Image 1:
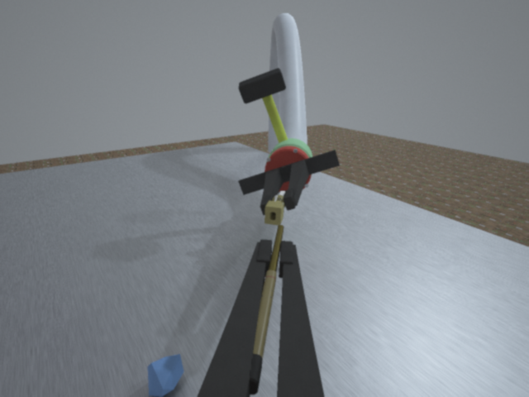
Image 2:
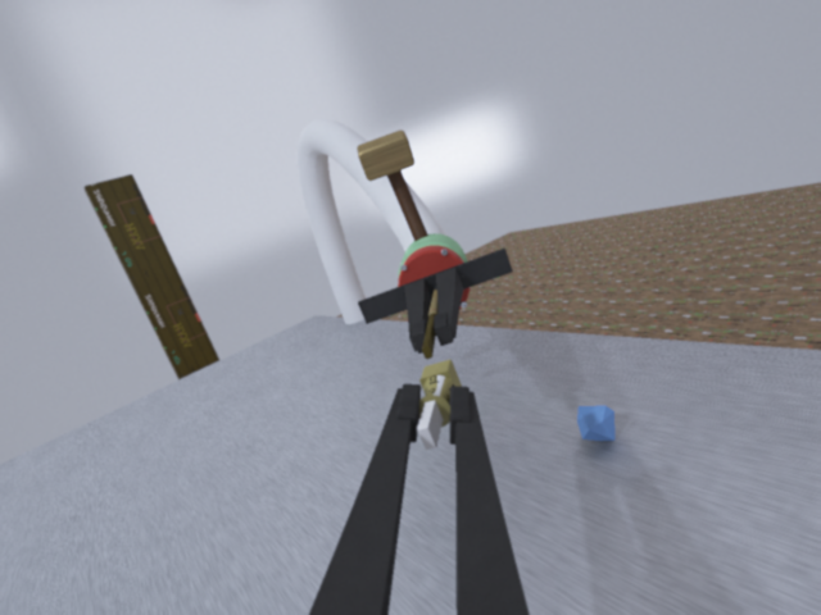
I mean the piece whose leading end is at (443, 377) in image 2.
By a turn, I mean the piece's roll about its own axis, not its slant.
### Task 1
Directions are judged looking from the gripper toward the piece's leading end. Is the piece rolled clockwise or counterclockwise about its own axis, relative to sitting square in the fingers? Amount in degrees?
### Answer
counterclockwise, 22.4°

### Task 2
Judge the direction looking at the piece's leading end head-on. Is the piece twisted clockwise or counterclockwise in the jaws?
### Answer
clockwise
